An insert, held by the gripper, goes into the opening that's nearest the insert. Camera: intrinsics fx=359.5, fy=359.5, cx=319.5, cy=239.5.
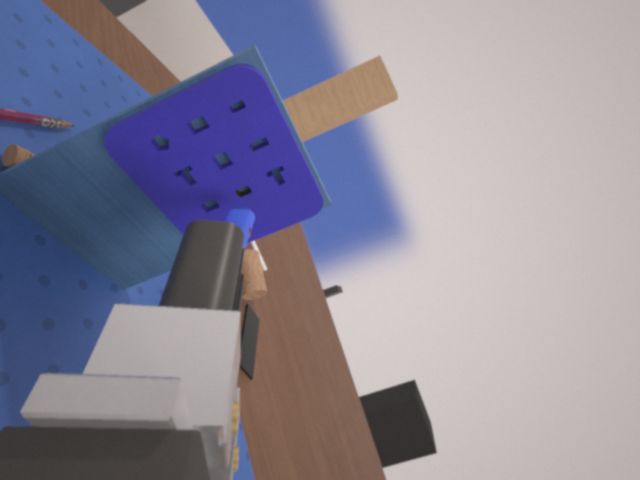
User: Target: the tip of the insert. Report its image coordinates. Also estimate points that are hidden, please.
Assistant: (243, 211)
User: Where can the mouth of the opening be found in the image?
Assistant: (243, 191)
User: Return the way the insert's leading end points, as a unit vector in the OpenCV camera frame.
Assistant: [-0.02, -0.46, 0.89]
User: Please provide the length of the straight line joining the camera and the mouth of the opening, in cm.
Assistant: 21.1 cm
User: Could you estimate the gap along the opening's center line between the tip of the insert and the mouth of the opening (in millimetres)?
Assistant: 22 mm
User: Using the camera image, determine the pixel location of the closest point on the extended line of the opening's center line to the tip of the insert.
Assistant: (242, 214)
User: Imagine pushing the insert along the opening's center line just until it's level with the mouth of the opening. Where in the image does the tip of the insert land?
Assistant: (244, 188)
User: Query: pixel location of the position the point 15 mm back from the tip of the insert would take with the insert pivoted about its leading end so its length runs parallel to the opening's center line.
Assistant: (242, 229)
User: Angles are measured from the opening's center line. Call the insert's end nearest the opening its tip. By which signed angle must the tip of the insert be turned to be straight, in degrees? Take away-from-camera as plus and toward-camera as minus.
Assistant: -13°
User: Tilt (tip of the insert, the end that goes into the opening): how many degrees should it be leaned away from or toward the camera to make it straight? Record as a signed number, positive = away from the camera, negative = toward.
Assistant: -13°
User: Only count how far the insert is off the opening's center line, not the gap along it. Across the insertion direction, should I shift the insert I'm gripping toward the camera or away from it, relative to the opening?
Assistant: I should shift it away from the camera.
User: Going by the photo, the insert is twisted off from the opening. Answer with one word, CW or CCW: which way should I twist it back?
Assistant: CCW
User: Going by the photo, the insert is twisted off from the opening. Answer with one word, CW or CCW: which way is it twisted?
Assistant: CW
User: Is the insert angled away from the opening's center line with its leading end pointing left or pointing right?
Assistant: right
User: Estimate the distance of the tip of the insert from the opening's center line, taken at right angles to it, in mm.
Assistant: 2 mm
